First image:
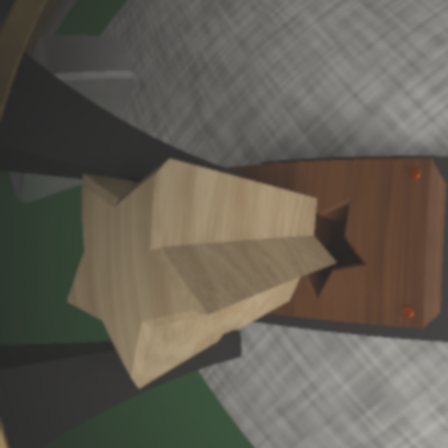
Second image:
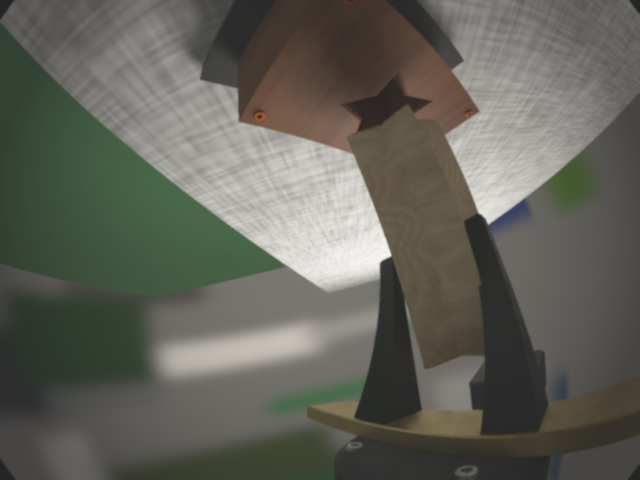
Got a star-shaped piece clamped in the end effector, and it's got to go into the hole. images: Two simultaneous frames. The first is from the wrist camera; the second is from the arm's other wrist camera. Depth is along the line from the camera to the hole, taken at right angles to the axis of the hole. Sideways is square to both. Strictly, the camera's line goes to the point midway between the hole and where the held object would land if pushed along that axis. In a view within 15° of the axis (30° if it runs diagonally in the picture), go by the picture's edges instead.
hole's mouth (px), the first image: [317, 244]
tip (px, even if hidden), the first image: [288, 244]
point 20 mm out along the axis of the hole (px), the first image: [290, 241]
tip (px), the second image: [389, 132]
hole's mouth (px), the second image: [386, 112]
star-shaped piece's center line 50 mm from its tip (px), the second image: [442, 267]
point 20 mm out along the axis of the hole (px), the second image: [407, 150]
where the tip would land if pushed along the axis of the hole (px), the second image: [377, 109]
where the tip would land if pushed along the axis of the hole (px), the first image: [305, 246]

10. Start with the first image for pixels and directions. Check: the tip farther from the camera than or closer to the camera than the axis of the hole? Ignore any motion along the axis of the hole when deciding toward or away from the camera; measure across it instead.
farther

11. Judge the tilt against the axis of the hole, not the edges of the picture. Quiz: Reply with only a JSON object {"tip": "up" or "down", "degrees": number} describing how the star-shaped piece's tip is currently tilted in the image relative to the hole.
{"tip": "up", "degrees": 4}

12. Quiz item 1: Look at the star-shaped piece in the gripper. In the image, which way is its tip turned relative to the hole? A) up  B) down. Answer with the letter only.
A

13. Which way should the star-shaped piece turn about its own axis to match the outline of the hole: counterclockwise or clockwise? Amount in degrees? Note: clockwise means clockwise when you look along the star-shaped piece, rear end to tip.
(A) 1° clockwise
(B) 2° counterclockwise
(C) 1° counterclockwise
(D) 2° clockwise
D

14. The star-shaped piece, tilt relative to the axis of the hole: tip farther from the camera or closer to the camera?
farther

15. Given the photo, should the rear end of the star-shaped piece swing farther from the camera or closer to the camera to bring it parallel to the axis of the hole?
farther

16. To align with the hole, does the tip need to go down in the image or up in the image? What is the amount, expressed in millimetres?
up, 1.3 mm
